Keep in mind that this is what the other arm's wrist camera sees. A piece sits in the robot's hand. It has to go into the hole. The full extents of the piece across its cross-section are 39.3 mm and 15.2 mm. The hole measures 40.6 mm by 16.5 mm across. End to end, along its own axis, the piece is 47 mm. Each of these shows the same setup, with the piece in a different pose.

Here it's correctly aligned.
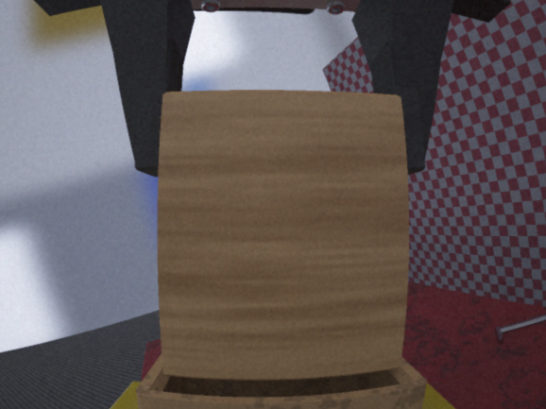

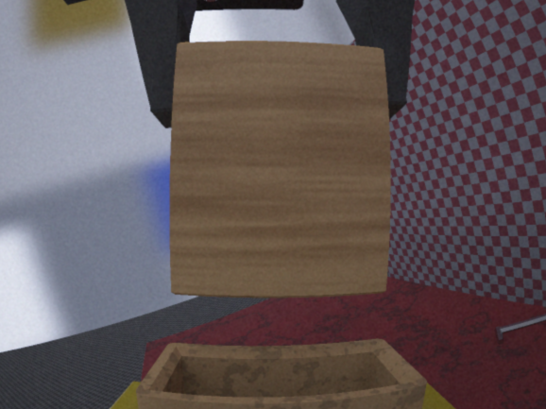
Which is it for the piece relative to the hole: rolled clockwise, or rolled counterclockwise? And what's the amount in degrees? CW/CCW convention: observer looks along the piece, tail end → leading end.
0°
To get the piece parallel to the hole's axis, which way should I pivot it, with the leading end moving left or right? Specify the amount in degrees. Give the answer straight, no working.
1° right
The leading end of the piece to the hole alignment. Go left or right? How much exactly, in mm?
0.9 mm right
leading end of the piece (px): (278, 286)
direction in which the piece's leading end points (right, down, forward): [-0.01, 1.00, -0.03]
